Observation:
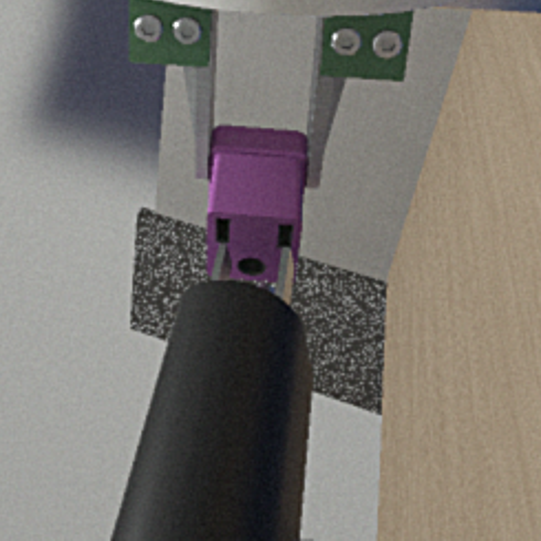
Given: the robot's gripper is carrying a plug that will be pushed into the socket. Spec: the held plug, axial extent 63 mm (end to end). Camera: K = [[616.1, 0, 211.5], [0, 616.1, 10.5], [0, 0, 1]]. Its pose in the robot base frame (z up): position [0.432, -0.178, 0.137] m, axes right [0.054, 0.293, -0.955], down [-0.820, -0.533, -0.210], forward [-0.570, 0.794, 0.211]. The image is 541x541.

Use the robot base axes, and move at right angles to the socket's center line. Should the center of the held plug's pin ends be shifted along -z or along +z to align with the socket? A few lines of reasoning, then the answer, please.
Move right ≈ -2.0 mm, along [0.07, 0.19, -0.98]
Move to the far side ≈ -1.3 mm, along [-1.00, -0.01, -0.07]
z: -2.0 × -0.98 + -1.3 × -0.07 = 2.1 mm
=> +z
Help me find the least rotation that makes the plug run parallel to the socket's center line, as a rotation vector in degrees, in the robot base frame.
[7, 0, 1]
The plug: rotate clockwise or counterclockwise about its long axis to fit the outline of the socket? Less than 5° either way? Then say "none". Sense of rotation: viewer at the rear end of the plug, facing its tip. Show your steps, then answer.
Across its tip, its midline runs from (227,268) to (295,273)
Matched to the socket, that would run from (226,263) to (295,277)
So it's rolled about 12° counterclockwise
=> clockwise
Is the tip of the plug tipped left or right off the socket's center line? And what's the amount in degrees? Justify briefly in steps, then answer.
Tip at (261,270)
30 mm back along its center line: (232,431)
If it were straight, that would be at (253,434)
The difference has a component of 21.8 px left
At about 6.15 px/mm, that's 21.8 / 6.15 = 3.5 mm
Its rear end leans asin(3.5 / 30) = 7° that way, so its tip points right
=> right, 7°
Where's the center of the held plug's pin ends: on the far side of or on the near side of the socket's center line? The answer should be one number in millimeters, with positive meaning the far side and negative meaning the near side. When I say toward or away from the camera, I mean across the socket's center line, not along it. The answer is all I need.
+1.3
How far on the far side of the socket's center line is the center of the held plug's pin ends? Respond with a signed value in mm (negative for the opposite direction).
+1.3
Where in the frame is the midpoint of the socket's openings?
(252,249)
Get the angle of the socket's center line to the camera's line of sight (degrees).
54°
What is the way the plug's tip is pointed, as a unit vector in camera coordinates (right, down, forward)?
[0.22, -0.54, 0.81]
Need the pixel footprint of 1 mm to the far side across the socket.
3.0
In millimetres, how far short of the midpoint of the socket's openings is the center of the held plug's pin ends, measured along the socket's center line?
3.8 mm
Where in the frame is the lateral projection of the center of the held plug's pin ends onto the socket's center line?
(251,265)
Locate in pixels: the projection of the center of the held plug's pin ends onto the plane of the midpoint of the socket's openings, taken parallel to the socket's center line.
(261,254)
